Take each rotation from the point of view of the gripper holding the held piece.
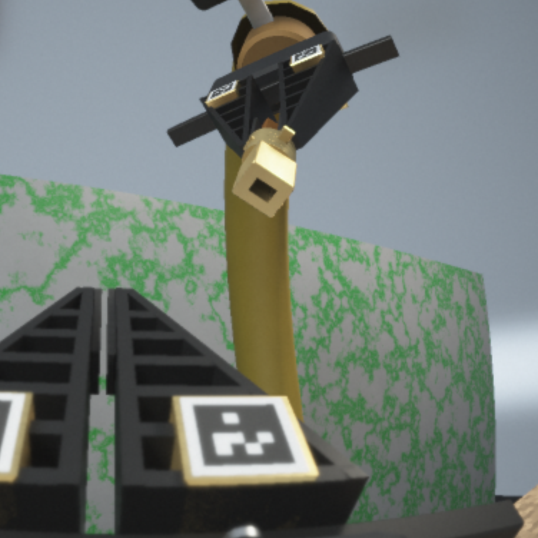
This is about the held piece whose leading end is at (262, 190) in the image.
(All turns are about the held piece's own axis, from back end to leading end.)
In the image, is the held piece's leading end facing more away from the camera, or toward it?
toward
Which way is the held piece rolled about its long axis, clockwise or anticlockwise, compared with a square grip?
clockwise
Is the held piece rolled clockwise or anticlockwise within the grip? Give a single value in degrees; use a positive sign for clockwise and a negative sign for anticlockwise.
+32
